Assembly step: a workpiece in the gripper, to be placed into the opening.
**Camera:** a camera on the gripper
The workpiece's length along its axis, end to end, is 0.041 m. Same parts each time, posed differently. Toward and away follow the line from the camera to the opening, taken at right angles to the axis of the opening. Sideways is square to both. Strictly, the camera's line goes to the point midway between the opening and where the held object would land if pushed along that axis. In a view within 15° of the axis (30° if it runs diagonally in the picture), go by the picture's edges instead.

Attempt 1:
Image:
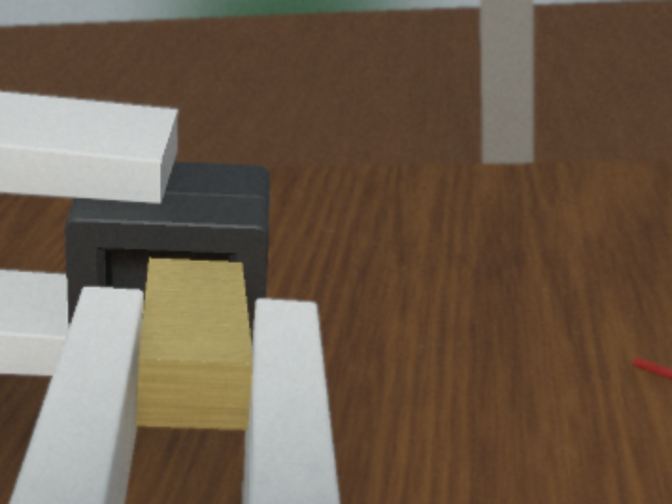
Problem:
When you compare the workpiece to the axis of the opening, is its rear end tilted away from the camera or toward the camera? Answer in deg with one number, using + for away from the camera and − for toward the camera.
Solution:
-11
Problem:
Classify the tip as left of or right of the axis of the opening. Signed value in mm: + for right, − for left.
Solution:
5
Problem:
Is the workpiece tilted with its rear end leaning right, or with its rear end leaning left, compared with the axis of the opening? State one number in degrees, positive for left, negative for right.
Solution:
-2
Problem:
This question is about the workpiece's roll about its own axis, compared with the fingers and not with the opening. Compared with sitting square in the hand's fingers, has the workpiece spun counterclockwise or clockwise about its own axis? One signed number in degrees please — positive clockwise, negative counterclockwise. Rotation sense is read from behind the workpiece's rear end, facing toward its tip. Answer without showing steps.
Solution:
0
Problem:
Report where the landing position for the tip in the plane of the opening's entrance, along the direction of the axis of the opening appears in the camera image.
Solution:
(198, 253)

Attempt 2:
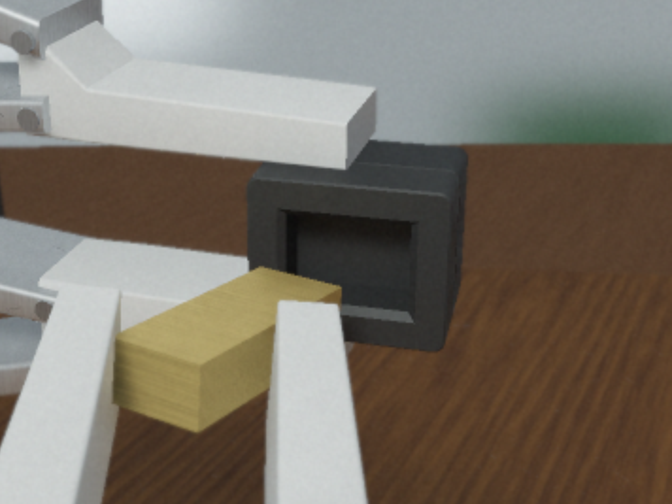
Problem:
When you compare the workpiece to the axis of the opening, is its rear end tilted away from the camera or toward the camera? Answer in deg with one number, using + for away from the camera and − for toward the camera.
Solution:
0
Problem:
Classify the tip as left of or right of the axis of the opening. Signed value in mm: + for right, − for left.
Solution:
-4
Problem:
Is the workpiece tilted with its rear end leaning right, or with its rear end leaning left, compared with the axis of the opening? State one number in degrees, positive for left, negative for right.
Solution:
18
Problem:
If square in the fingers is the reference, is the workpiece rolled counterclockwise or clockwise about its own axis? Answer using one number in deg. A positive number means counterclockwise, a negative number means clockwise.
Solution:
2
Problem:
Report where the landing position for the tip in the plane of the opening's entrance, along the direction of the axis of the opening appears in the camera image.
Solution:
(317, 268)

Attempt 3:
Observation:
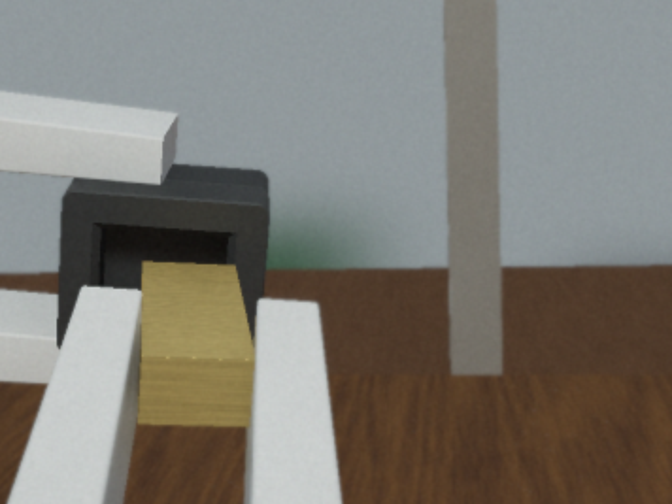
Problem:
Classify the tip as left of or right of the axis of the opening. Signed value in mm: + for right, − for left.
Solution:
5
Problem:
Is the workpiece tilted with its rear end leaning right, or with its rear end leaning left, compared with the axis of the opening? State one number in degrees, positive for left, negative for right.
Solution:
-5
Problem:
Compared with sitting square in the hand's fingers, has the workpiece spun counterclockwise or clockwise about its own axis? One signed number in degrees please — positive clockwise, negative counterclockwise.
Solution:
0
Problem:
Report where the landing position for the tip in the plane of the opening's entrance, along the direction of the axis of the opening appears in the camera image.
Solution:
(189, 278)

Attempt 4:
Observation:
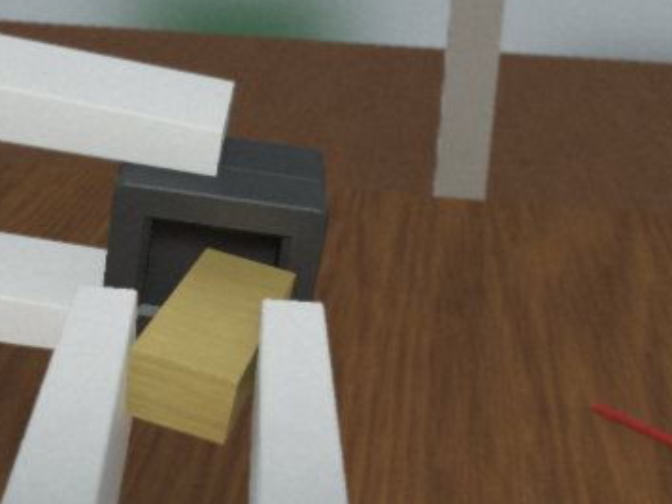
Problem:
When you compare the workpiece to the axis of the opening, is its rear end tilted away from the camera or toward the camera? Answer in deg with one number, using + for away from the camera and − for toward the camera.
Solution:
-8
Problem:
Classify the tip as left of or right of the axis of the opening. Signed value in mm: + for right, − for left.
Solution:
6
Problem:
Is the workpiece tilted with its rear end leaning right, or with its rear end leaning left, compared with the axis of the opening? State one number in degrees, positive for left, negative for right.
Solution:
13
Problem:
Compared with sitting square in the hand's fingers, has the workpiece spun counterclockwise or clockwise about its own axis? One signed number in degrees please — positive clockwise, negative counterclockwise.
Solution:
8
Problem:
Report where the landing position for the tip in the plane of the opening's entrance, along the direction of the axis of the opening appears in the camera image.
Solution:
(245, 279)

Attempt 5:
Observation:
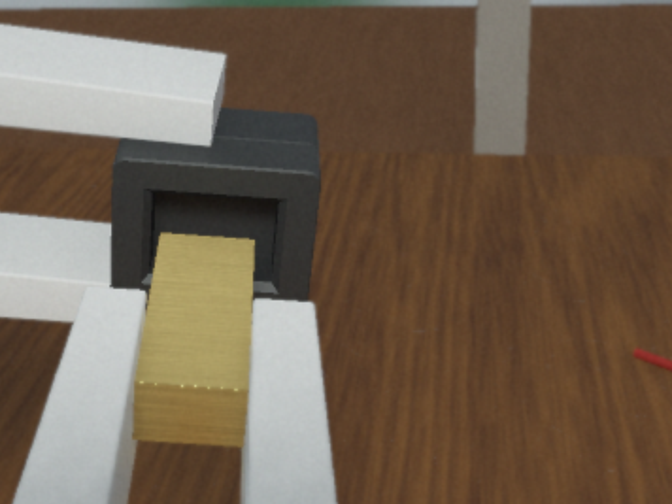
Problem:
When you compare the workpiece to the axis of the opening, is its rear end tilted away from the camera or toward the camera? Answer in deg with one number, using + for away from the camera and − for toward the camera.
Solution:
0
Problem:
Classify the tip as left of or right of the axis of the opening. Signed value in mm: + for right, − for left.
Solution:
-1
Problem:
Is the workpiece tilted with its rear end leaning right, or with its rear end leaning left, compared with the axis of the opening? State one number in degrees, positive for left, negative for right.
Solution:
0
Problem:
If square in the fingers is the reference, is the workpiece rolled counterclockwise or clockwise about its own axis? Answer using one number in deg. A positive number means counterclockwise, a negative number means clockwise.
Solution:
0
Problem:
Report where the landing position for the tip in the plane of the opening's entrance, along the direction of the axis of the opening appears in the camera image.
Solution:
(209, 227)

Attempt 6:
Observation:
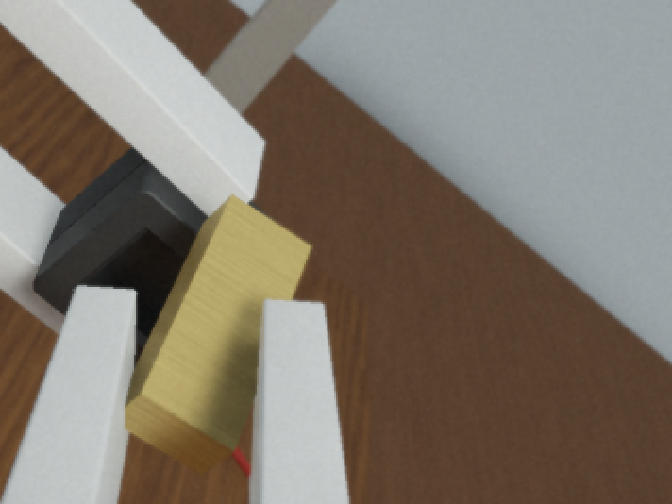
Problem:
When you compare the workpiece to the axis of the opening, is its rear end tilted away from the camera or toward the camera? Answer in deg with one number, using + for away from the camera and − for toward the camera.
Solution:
16
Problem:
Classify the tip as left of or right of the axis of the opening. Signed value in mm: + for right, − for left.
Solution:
14
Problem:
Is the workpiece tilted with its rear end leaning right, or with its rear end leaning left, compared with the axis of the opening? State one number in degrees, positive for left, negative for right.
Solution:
12
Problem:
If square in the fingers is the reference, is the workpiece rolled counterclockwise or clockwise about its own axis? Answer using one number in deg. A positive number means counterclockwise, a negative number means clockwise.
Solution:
-27
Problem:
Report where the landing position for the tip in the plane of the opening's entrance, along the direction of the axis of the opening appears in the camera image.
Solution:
(258, 214)

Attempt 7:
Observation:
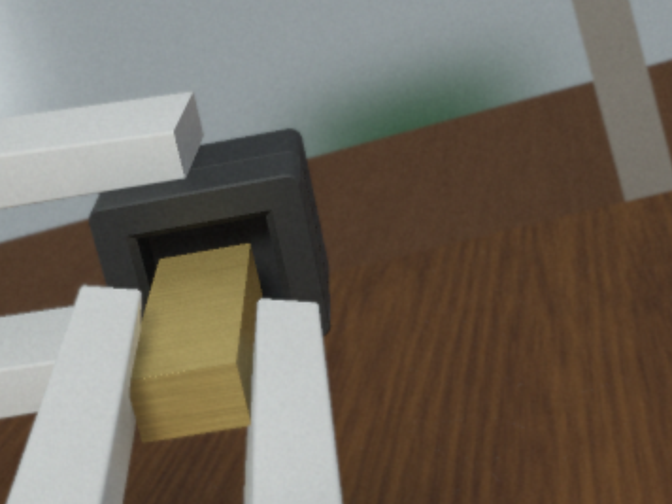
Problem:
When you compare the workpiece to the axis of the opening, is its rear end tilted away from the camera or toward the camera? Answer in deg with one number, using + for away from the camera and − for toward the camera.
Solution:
0
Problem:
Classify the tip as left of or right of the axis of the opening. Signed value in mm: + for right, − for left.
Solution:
0
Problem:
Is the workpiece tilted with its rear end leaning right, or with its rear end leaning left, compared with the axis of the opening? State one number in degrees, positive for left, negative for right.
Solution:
0
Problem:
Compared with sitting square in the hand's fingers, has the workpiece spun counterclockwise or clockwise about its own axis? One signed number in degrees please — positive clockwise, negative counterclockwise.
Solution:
-16
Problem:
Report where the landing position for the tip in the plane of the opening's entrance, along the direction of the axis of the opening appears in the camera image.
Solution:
(211, 277)

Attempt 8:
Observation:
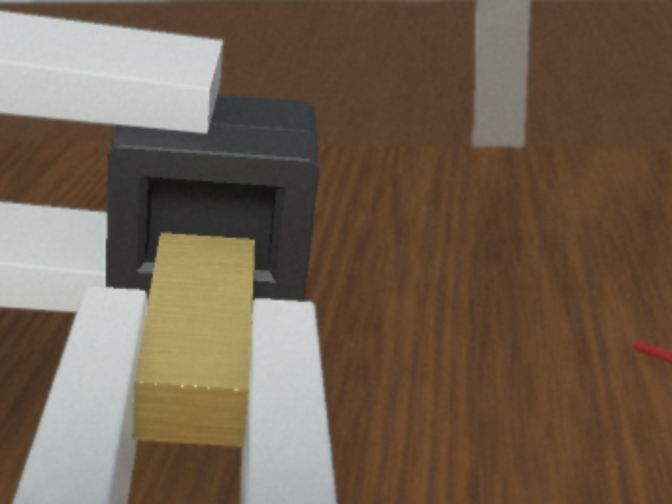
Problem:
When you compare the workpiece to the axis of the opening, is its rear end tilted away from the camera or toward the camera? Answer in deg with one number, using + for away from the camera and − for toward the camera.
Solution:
0
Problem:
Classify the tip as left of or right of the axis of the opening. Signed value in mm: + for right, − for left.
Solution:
0
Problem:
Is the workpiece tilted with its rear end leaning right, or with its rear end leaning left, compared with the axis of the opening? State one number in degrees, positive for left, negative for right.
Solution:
0
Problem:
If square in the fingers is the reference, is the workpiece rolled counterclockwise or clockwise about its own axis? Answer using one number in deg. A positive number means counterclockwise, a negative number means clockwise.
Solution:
0
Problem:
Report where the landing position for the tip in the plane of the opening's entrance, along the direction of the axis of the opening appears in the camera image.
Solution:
(209, 230)
